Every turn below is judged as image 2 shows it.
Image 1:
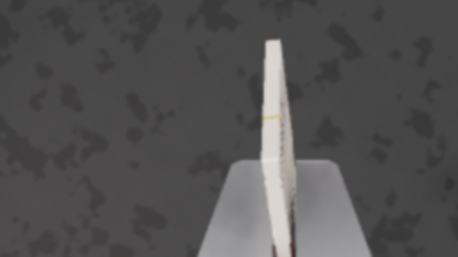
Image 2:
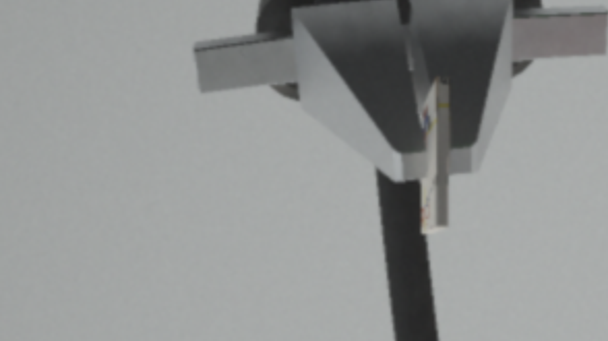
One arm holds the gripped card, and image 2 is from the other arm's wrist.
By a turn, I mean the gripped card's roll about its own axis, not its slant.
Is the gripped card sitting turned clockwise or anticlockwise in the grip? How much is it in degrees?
clockwise, 6.1 degrees
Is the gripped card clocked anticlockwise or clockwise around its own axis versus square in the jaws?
clockwise
